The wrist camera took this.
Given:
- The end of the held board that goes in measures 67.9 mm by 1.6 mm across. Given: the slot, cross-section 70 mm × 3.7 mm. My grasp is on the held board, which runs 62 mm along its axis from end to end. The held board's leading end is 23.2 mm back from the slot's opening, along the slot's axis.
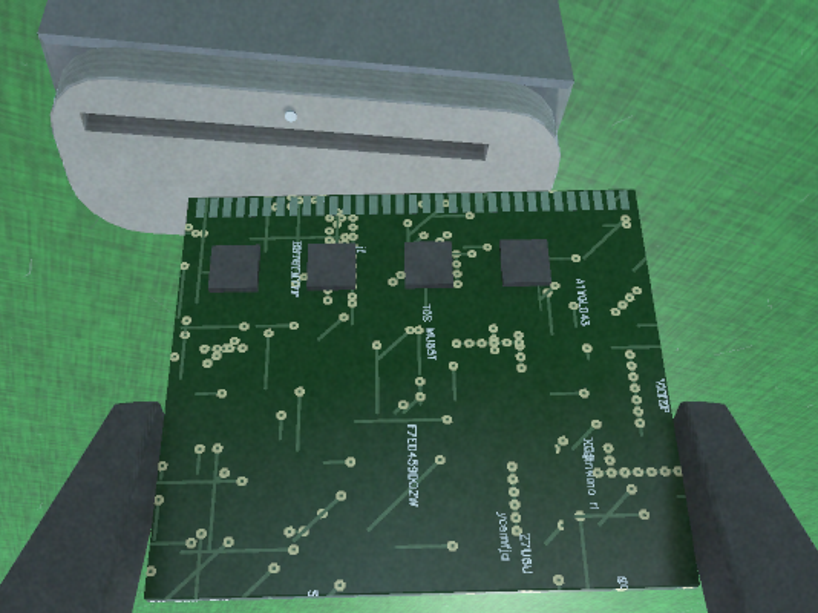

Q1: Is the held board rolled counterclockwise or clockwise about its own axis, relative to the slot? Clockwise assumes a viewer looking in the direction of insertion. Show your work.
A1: Across its leading end, its midline runs from x=198, y=200 to x=625, y=192
Matched to the slot, that would run from x=193, y=180 to x=617, y=210
So it's rolled about 7° counterclockwise
Answer: Counterclockwise

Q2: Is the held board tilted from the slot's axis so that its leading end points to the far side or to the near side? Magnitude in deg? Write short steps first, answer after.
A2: If it were straight, the held board would be seen about 43° from end-on
It's seen about 49° from end-on
Its tail end leans 49 - 43 = 6° to the far side, so its leading end points to the near side
Answer: 6° to the near side

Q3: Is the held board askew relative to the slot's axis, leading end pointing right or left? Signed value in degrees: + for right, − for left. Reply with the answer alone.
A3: 0

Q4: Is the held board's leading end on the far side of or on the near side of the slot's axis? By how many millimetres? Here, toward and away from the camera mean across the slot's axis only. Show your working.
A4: Leading end at x=412, y=196, slot at x=291, y=137
Gap along the axis ≈ 23.2 mm
Pushed straight in, it lands at x=407, y=96
Its miss has a component of 46.9 px to the near side
Scale that way ≈ 5.01 px/mm
Offset = 46.9 / 5.01 = 9.4 mm
Answer: 9.4 mm to the near side
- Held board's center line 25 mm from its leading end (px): x=416, y=336
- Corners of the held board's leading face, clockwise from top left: x=197, y=196, x=626, y=188, x=623, y=195, x=199, y=203
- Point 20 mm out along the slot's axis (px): x=286, y=221
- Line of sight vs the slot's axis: 40°
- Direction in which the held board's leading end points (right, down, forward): [-0.02, -0.92, 0.39]
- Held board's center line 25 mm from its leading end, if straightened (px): x=418, y=326
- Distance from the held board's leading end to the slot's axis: 21.9 mm
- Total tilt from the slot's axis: 6°
